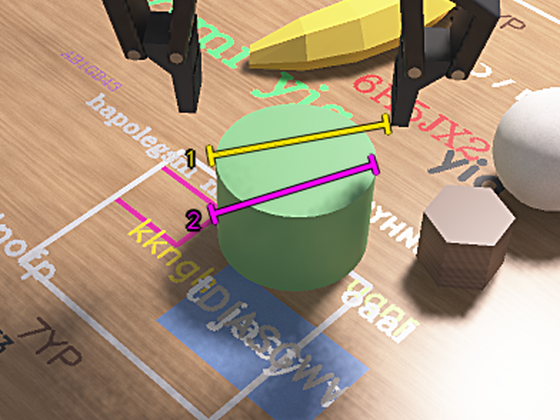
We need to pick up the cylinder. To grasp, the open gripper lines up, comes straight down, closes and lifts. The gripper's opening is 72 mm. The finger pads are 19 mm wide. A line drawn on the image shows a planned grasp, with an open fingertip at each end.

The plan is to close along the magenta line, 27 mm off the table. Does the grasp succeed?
Yes.
